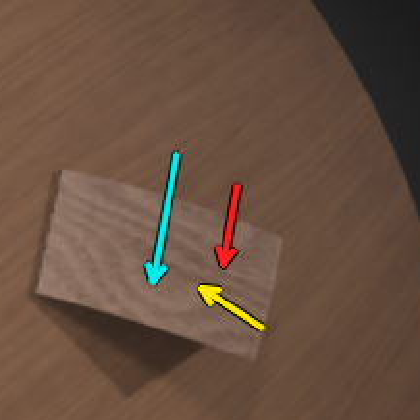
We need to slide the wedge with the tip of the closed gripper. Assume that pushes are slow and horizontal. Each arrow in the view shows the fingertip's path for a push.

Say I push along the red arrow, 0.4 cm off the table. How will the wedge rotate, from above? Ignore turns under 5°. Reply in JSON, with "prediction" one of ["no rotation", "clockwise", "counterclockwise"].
{"prediction": "clockwise"}
